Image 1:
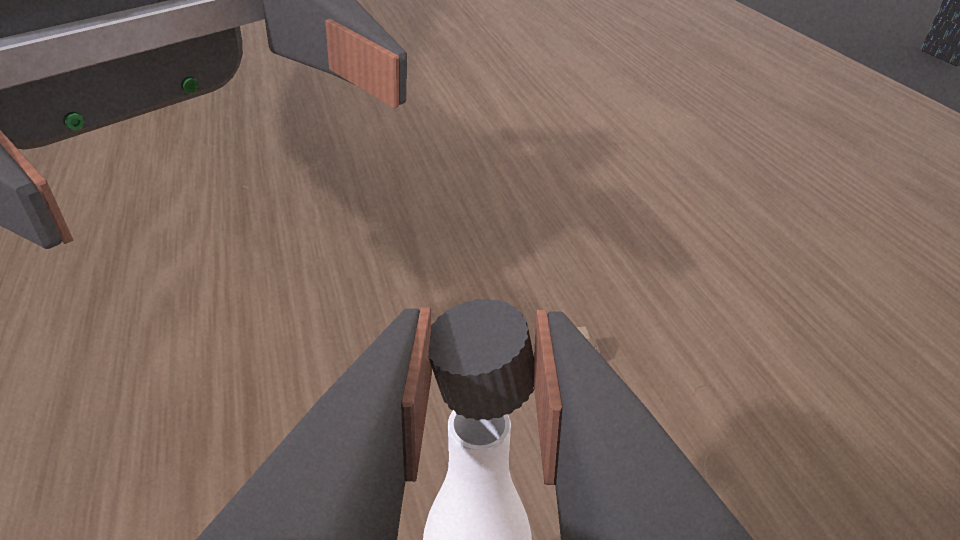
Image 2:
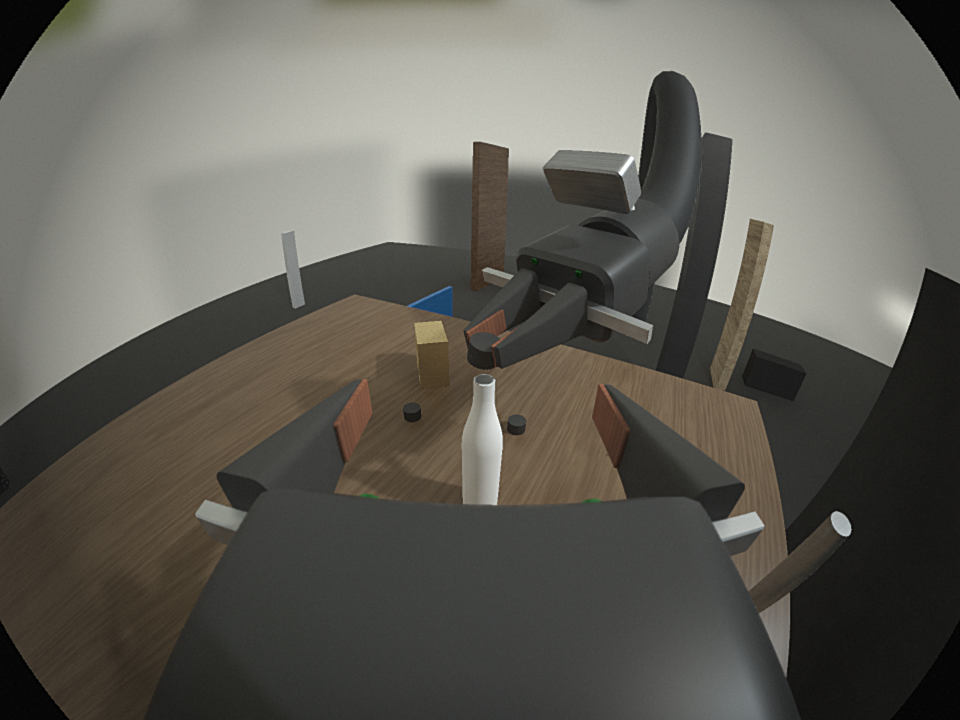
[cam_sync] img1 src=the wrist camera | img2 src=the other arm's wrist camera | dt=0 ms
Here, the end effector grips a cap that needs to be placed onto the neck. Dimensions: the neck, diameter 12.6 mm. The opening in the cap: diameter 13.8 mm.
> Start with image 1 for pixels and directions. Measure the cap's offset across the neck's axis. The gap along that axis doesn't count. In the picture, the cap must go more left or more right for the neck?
More left

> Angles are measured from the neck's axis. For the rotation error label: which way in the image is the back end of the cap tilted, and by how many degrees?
Left, 11°

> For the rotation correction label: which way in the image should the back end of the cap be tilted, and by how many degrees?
Right, 11°
